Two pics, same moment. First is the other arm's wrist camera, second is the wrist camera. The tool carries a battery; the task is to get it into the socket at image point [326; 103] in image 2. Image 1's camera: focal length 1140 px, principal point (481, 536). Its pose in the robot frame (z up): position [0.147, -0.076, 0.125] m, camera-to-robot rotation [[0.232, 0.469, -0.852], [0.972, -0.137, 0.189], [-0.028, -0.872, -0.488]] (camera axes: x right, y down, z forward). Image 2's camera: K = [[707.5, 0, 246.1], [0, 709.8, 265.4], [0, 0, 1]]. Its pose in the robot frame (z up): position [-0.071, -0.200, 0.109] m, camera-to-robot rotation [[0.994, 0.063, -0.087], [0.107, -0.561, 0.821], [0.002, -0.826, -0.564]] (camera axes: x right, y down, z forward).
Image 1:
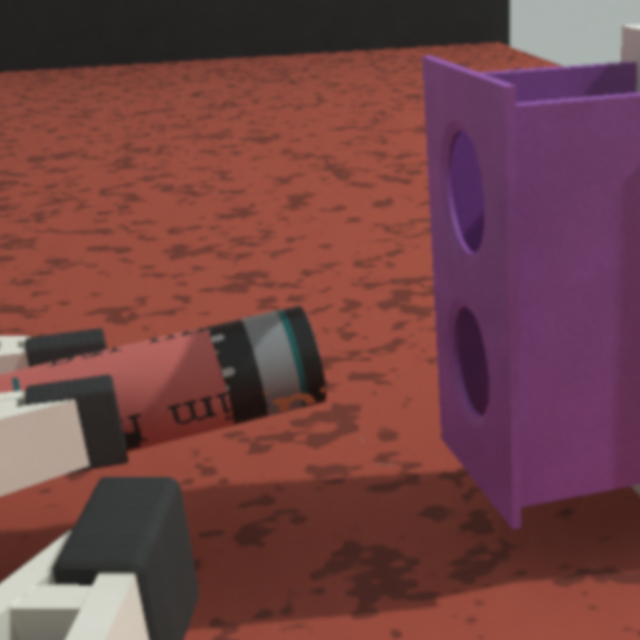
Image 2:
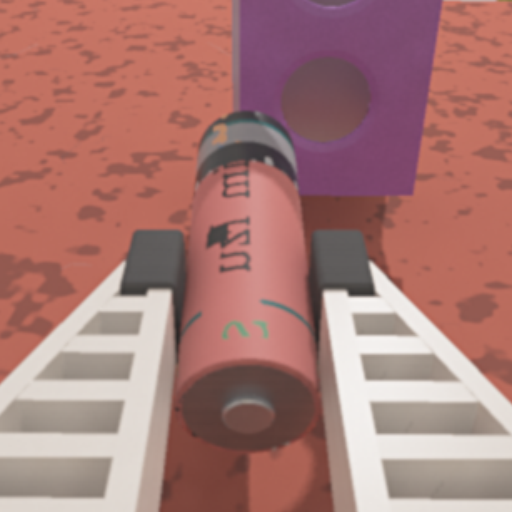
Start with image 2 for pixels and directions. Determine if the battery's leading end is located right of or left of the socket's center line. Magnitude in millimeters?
20 mm left
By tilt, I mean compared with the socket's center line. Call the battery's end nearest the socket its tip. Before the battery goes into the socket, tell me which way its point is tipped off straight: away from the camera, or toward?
Toward
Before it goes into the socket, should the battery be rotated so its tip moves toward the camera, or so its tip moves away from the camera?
It should be rotated so its tip moves away from the camera.
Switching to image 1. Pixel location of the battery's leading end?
(313, 354)
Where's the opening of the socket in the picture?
(467, 363)
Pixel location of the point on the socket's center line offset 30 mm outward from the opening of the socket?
(323, 384)
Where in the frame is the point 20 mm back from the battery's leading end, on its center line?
(220, 376)
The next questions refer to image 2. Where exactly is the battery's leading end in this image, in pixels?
(246, 153)
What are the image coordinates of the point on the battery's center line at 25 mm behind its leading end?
(246, 221)
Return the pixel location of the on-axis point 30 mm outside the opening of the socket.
(338, 155)
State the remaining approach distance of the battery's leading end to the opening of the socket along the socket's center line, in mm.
28 mm
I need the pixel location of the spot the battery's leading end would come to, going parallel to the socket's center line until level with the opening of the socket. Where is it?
(246, 105)
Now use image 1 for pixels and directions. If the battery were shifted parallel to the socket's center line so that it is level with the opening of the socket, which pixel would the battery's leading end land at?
(438, 336)
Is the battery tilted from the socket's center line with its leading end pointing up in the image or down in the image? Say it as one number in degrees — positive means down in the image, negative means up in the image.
-5
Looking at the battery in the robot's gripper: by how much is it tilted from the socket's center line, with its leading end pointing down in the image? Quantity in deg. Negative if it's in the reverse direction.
-5
